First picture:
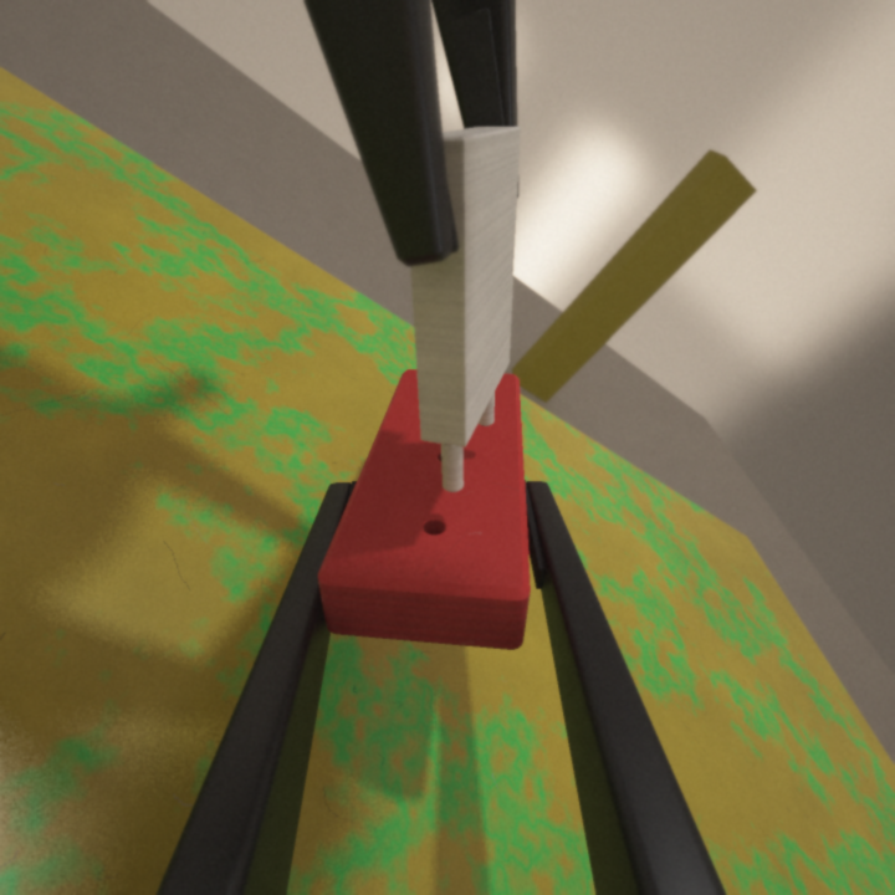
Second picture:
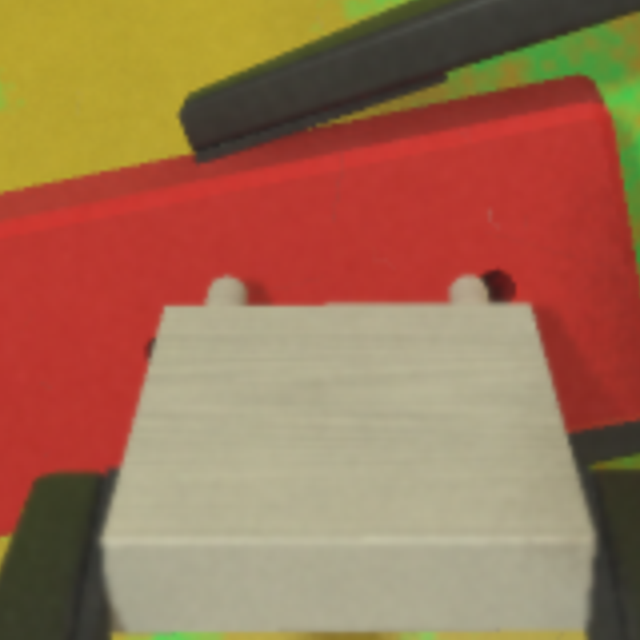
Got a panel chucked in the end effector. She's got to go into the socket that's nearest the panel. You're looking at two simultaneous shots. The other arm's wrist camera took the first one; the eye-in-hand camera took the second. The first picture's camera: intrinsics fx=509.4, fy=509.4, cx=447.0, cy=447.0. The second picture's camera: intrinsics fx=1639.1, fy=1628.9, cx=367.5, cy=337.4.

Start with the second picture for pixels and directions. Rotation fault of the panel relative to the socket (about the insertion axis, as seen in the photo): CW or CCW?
CW
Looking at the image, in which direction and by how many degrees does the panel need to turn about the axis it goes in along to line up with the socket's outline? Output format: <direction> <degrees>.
counterclockwise 12.3
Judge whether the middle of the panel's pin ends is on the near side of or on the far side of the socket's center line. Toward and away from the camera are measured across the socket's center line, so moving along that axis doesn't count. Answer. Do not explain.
near side
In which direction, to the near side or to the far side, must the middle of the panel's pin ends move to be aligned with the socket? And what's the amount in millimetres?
far side, 5.9 mm
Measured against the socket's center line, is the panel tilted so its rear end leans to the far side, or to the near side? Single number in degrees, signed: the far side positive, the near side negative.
1.2
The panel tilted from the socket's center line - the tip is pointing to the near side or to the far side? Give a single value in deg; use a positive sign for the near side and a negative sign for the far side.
1.2
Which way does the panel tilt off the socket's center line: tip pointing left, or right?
left
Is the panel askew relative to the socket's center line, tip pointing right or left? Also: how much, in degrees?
left, 2.0 degrees
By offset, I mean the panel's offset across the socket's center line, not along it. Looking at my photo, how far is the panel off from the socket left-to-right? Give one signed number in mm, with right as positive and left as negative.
-4.6 mm
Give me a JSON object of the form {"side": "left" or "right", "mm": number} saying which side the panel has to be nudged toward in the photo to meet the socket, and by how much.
{"side": "right", "mm": 4.6}
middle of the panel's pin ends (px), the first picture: [470, 452]
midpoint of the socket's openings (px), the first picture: [441, 488]
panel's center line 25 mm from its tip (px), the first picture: [470, 357]
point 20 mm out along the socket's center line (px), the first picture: [441, 418]
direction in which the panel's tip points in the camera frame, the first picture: [0.02, 0.83, 0.55]
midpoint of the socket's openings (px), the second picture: [383, 312]
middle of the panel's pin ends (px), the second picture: [347, 292]
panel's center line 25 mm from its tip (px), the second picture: [348, 378]
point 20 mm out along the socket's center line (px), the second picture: [382, 373]
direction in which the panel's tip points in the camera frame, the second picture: [-0.01, -0.40, 0.92]
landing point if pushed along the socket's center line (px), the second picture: [350, 266]
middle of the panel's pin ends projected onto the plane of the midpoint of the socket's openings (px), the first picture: [469, 483]
